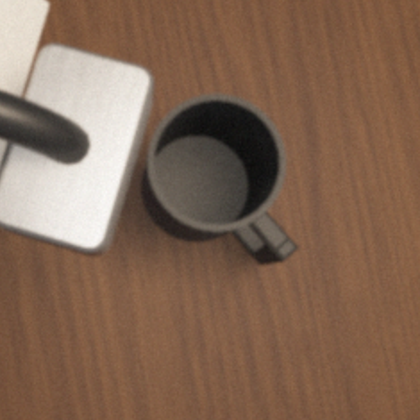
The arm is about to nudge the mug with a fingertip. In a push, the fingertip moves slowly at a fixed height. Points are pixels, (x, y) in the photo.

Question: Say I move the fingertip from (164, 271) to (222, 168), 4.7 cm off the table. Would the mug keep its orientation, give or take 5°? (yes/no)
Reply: yes
